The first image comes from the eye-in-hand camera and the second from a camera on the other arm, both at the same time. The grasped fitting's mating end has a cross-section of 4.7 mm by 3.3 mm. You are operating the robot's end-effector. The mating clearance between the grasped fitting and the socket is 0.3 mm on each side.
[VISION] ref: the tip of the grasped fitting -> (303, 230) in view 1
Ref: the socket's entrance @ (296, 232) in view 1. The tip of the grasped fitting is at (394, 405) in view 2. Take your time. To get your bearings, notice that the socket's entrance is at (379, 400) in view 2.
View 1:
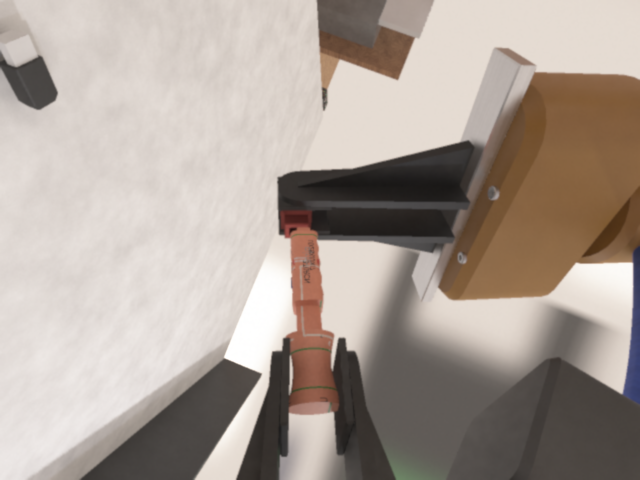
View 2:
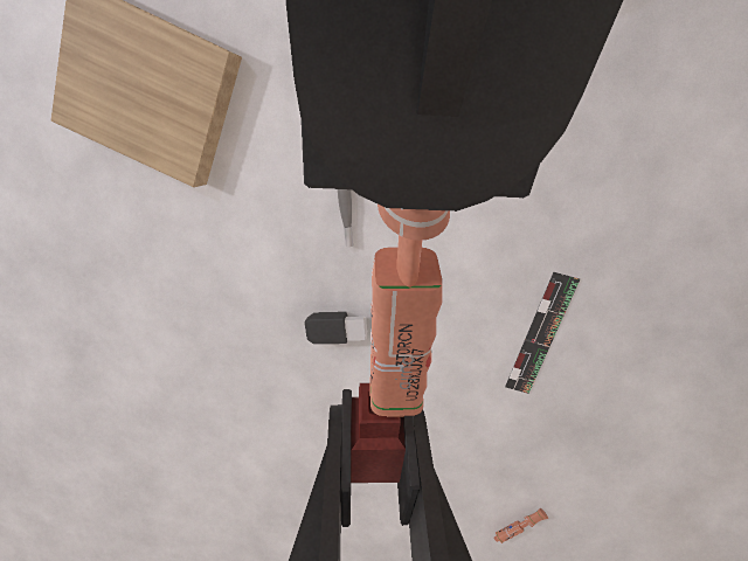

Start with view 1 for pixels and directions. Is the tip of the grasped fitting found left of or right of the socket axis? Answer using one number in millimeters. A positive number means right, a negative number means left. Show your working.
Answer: Tip at (303, 230), socket at (296, 232)
Gap along the axis ≈ 2.2 mm
Pushed straight in, it lands at (303, 226)
Its miss has a component of 6.8 px right
Scale that way ≈ 2.69 px/mm
Offset = 6.8 / 2.69 = 2.5 mm
Answer: 2.5

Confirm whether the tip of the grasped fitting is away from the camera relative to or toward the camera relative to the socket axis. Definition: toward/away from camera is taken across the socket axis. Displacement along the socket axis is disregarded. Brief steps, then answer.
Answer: View 1: tip at (303, 230), socket at (296, 232)
View 2: tip at (394, 405), socket at (379, 400)
Let g be the gap along the axis, d the offset away from view 1's camera, and s the offset to the right in view 1
s ≈ 2.5 mm
In view 1 it looks -0.5 mm out along the axis: 0.67 g + 0.74 d - 0.01 s = -0.5
In view 2 it looks 3.0 mm across the axis (right is positive): -0.99 d + 0.16 s = 3.0
Solving: g = 2.2 mm, d = -2.6 mm
Answer: Toward

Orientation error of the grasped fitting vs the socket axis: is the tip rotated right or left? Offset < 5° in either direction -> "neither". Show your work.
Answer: Tip at (303, 230)
50 mm back along its center line: (311, 360)
If it were straight, that would be at (307, 358)
The difference has a component of 3.8 px right
At about 3.79 px/mm, that's 3.8 / 3.79 = 1.0 mm
Its back end leans asin(1.0 / 50) = 1° that way, so its tip points left
Answer: neither

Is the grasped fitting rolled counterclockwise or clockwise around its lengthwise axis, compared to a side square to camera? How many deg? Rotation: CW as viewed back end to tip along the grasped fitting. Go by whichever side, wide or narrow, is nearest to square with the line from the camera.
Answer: 5° clockwise

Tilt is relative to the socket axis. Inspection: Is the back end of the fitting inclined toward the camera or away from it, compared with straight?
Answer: The back end is inclined 2° away from the camera.

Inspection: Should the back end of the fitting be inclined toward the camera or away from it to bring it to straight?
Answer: The back end should be inclined 2° toward the camera.

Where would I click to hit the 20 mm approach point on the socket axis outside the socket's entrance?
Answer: (296, 272)

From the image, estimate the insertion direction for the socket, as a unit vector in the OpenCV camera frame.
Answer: [-0.06, -0.69, 0.72]

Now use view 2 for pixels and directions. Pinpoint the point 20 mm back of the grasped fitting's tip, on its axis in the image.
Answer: (401, 335)

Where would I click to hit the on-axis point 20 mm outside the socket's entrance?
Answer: (385, 330)

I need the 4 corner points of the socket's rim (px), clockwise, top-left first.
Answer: (368, 389), (388, 389), (390, 413), (369, 413)

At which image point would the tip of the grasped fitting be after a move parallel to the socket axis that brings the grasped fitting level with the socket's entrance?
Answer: (393, 412)

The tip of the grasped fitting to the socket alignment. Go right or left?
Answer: Left

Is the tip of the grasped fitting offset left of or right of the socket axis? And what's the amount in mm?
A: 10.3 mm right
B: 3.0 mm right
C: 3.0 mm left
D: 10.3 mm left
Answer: B

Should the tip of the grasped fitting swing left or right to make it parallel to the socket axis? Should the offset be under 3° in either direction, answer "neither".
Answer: neither

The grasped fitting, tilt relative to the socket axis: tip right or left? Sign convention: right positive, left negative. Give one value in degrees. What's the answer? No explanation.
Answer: 1
